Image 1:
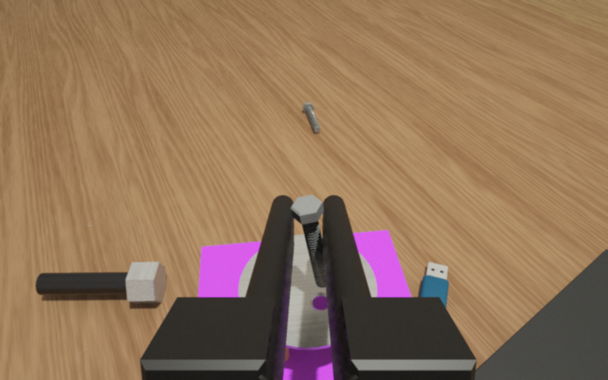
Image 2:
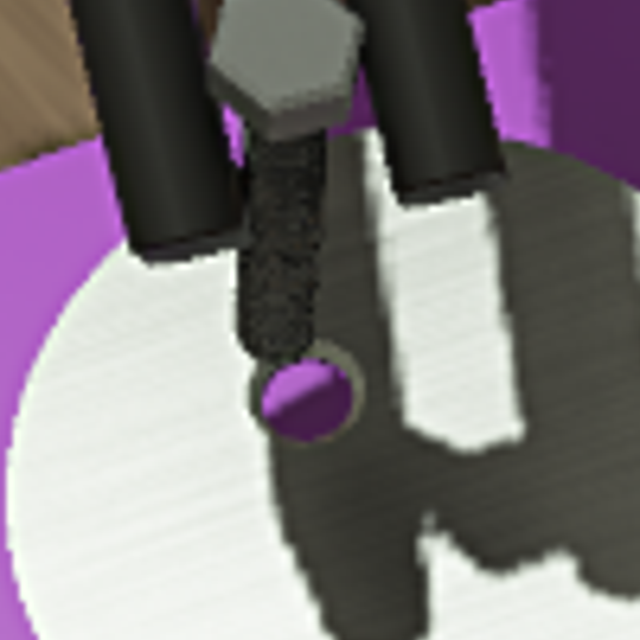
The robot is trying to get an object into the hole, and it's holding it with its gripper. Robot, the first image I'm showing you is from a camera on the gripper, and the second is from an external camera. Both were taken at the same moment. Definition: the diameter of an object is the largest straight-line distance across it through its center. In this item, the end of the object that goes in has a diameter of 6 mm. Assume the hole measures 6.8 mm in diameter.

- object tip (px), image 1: [323, 282]
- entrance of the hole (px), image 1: [320, 301]
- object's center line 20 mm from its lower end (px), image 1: [315, 245]
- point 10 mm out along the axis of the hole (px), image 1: [321, 285]
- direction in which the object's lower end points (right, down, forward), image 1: [0.16, 0.77, 0.62]
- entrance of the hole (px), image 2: [305, 393]
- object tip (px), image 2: [275, 330]
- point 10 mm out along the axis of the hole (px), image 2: [285, 325]
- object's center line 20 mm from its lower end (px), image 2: [281, 189]
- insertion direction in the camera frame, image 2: [0.02, 0.30, 0.95]
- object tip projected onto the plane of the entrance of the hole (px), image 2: [298, 405]
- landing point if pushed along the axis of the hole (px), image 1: [322, 299]
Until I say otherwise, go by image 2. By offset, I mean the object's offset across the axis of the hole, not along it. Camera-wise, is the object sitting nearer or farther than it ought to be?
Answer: nearer
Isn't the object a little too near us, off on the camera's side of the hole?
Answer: Yes
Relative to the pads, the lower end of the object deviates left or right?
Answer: left
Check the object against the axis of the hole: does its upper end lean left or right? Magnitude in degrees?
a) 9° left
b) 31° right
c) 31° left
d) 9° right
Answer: d
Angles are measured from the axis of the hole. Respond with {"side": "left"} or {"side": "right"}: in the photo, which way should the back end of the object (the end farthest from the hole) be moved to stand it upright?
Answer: {"side": "left"}
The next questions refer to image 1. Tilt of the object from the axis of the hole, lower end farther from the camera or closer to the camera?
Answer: closer
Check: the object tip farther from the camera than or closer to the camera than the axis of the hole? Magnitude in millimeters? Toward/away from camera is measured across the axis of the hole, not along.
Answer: 0.9 mm farther
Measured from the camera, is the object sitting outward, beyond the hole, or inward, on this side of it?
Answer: Outward
